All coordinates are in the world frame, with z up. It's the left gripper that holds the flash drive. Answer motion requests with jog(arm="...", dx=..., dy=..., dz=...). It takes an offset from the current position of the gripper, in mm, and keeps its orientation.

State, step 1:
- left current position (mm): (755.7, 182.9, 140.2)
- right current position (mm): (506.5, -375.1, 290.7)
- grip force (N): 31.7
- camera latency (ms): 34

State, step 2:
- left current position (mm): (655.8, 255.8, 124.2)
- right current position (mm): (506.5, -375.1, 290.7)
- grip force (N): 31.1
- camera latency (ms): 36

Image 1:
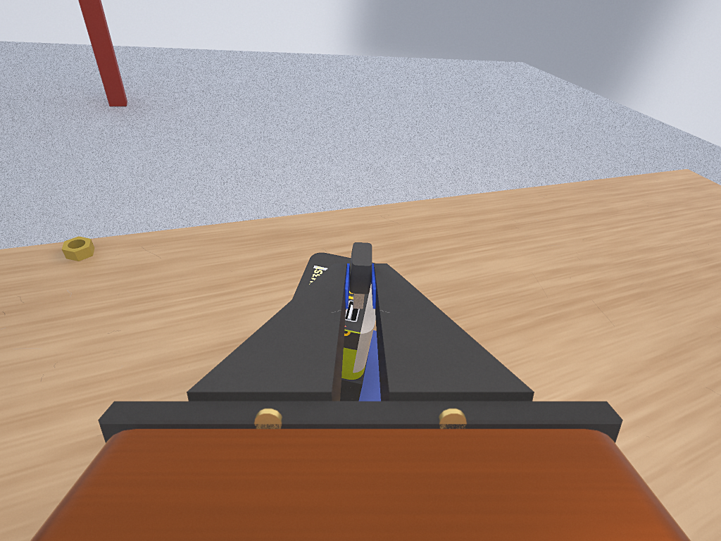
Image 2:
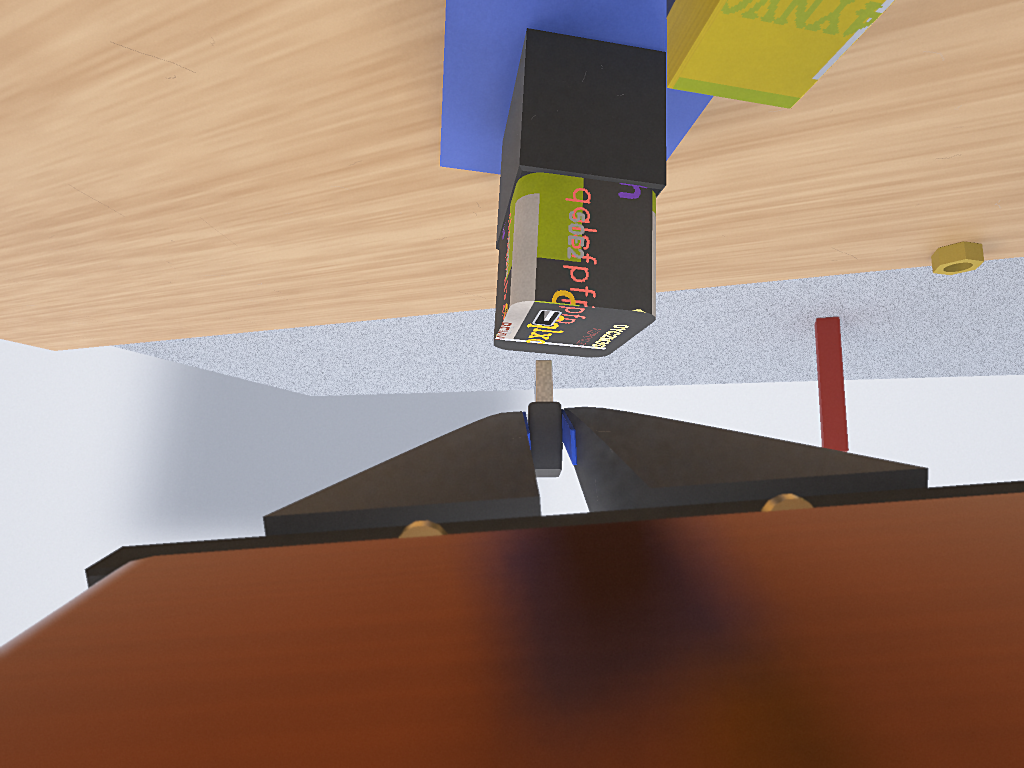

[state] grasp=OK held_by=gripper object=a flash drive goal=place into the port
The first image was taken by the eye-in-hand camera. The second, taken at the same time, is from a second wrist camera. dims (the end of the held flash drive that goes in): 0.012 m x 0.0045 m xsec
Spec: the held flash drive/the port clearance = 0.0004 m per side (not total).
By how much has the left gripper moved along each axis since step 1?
(-99.9, 72.9, -16.0)
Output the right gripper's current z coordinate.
290.7
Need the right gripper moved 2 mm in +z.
jog(arm="right", dx=0.0, dy=0.0, dz=2.0)
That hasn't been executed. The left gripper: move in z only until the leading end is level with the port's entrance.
jog(arm="left", dx=0.0, dy=0.0, dz=-17.1)
